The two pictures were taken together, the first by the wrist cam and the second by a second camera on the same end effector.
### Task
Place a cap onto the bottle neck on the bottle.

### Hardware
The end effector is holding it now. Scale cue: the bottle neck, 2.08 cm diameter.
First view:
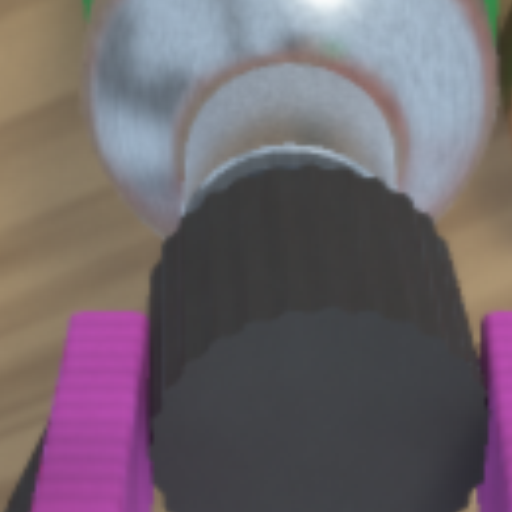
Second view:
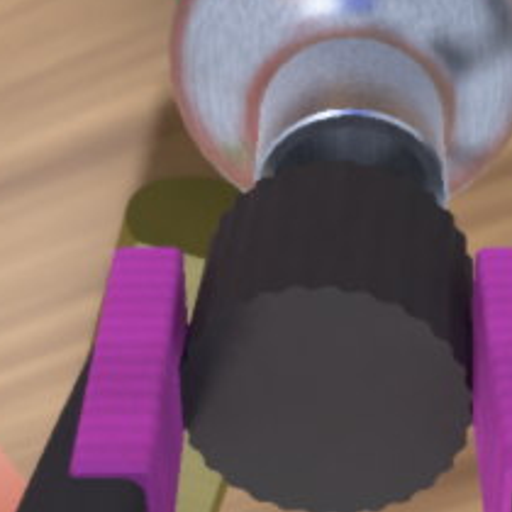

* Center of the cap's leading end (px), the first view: [302, 299]
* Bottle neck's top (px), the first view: [291, 245]
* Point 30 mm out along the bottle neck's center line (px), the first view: [292, 449]
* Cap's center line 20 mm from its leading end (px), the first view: [321, 444]
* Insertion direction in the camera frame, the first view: [-0.02, -0.60, 0.80]
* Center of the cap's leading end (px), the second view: [339, 274]
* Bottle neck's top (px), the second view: [350, 197]
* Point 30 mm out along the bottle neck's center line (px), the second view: [348, 376]
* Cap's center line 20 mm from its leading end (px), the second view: [324, 402]
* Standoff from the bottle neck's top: 0.0117 m
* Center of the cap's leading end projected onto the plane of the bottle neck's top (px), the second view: [341, 211]
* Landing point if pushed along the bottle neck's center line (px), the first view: [301, 228]
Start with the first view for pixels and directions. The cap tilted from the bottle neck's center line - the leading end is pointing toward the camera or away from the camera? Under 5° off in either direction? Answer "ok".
ok
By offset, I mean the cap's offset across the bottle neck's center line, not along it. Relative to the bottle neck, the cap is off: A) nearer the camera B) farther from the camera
A
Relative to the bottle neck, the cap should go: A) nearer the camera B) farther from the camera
B
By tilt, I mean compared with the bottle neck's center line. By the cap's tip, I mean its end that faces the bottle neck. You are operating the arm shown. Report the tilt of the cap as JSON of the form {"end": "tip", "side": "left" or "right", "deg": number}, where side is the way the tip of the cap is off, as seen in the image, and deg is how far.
{"end": "tip", "side": "left", "deg": 3.5}
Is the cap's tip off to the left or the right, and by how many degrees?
The left, 3.5°
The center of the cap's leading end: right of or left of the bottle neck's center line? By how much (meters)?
Right, 0.0010 m
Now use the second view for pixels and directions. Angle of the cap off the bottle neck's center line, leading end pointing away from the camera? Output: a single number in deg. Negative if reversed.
0.2
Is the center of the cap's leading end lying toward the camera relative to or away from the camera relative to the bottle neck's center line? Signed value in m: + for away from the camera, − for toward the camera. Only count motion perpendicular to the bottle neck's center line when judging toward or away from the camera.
0.0018
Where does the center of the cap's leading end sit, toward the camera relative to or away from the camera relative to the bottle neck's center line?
Away
